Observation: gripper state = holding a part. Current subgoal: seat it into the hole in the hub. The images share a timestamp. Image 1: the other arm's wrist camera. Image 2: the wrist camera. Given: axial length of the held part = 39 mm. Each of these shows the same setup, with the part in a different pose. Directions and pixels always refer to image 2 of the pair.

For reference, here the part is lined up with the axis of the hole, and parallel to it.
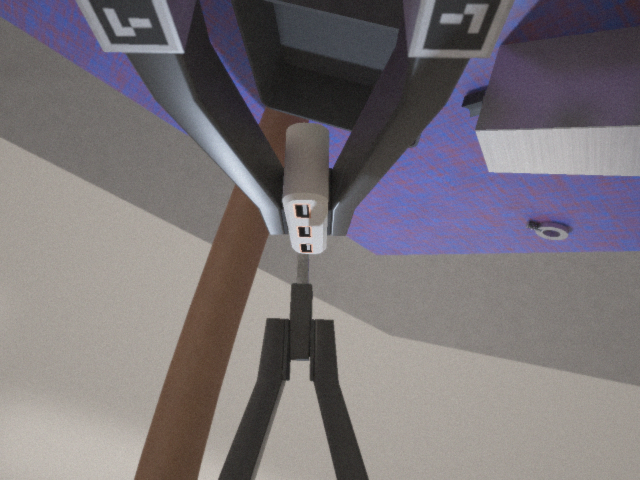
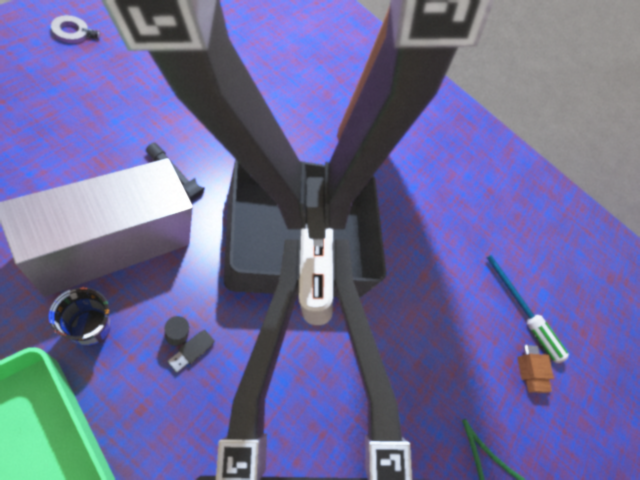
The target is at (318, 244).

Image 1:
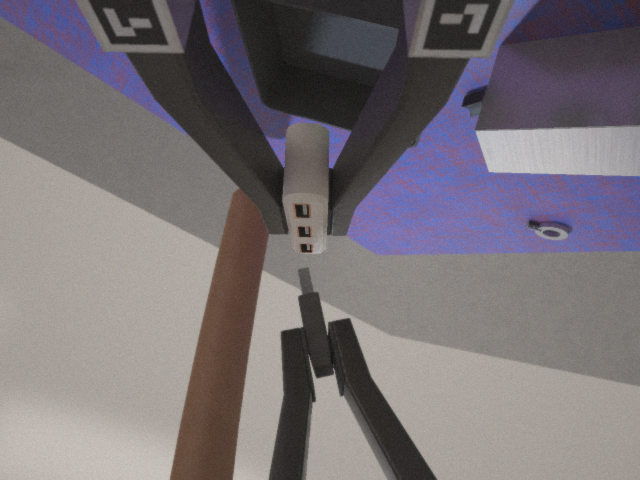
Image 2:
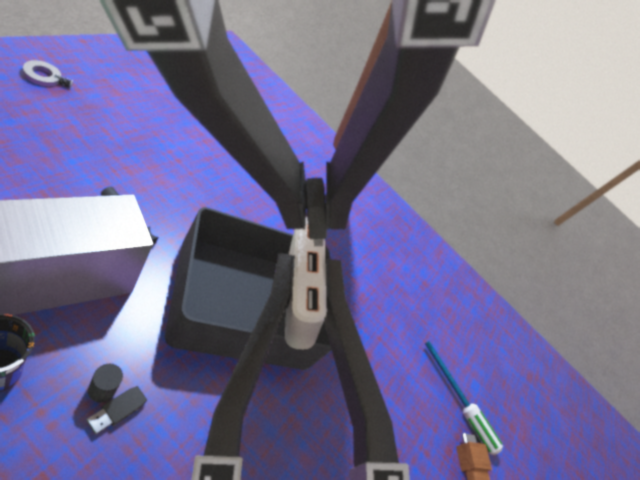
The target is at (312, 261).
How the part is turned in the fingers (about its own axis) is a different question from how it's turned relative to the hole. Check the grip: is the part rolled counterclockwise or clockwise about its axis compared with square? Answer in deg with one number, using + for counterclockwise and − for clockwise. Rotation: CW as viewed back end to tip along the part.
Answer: +3
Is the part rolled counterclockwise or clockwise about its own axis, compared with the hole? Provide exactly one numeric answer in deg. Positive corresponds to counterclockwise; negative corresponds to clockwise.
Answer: +3
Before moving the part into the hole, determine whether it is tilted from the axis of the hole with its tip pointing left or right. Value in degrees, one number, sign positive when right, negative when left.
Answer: +9
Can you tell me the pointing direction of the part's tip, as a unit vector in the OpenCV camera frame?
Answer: [0.03, 0.42, 0.91]

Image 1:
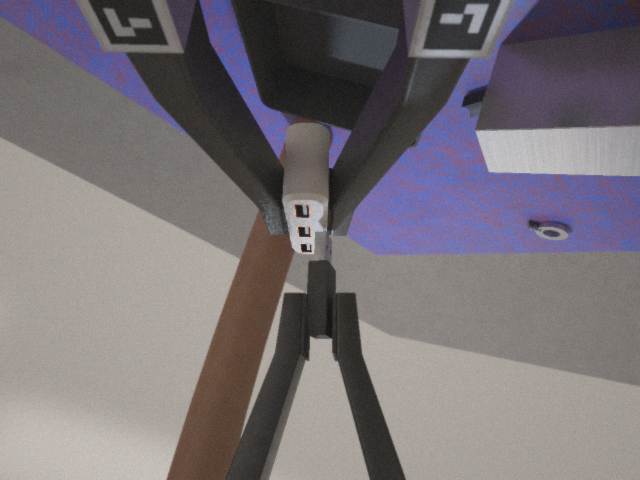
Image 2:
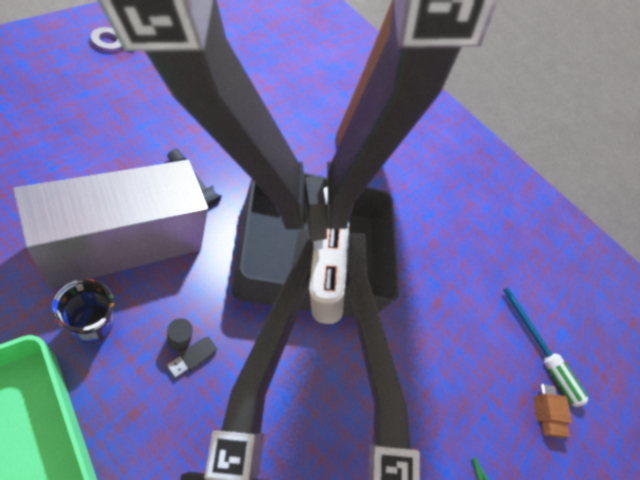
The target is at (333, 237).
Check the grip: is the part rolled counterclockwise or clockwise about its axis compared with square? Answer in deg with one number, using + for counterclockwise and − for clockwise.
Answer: +8
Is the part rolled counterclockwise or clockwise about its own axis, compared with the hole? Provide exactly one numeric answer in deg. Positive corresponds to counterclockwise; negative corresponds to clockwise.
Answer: +13
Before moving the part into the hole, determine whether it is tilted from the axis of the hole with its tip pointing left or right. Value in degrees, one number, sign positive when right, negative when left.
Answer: -1
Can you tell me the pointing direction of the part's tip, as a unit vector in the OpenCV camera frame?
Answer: [0.00, 0.50, 0.87]

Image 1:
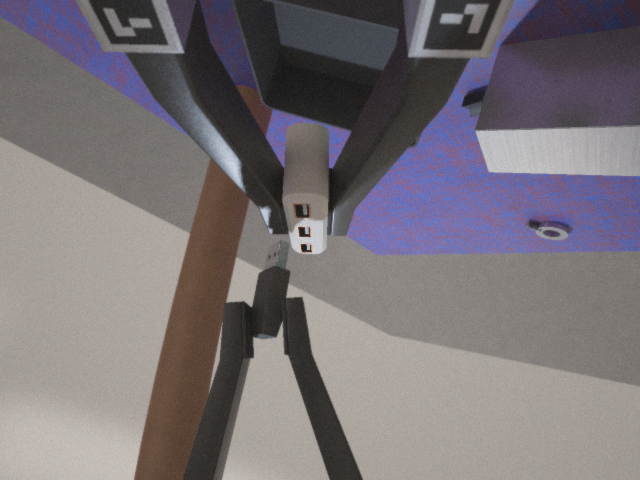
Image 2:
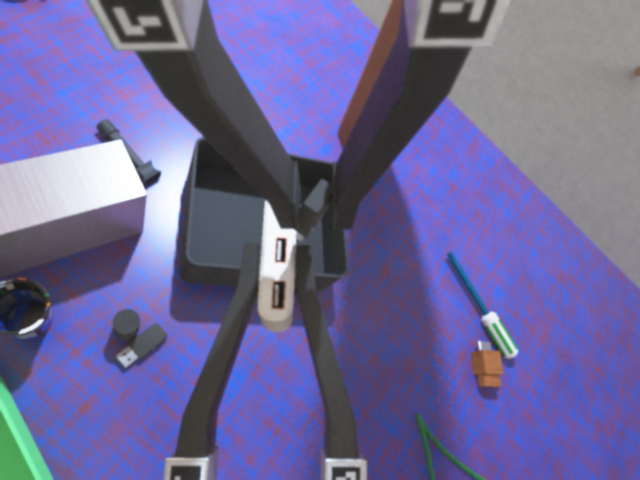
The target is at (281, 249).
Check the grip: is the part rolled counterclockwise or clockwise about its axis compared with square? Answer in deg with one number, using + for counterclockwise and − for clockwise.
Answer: -32
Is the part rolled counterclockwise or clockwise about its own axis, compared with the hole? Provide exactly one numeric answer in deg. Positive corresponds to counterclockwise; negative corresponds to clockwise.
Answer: -32
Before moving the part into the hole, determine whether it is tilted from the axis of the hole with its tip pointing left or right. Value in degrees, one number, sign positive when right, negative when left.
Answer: -6
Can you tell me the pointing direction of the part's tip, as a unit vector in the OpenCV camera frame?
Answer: [-0.18, 0.33, 0.93]

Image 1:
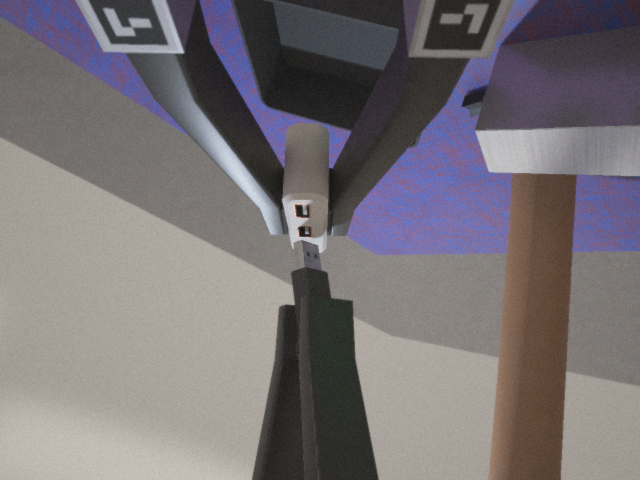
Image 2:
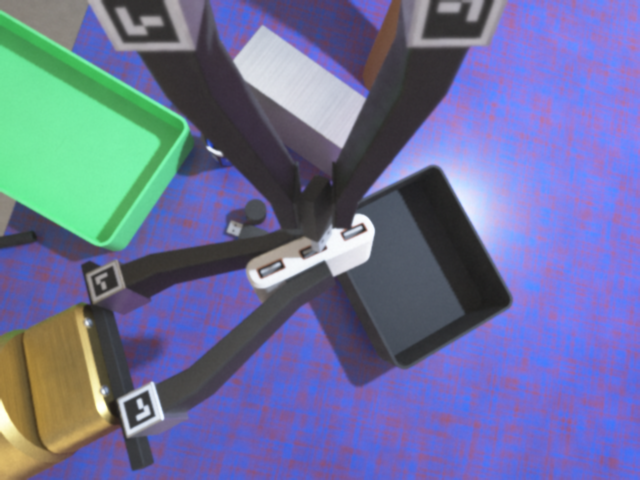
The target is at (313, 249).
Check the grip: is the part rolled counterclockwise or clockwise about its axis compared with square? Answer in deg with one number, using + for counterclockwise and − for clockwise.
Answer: -30
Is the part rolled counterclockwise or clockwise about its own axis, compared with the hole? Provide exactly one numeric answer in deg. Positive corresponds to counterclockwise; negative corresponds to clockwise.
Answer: +34
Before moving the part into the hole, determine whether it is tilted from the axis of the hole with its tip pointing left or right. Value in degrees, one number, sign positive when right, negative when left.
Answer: +3
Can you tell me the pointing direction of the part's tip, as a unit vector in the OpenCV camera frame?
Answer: [0.09, 0.55, 0.83]
